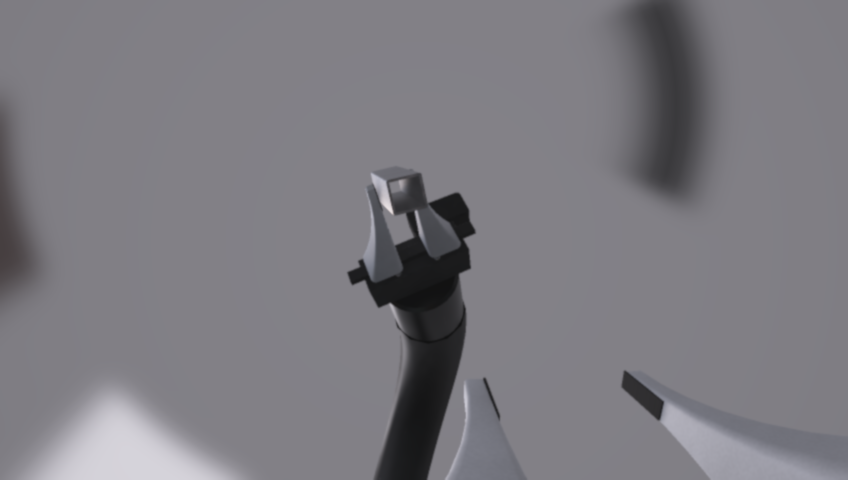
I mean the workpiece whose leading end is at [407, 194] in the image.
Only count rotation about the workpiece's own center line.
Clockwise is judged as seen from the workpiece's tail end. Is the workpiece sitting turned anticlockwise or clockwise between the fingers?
Anticlockwise
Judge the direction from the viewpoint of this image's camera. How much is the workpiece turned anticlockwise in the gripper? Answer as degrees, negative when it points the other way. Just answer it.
-9
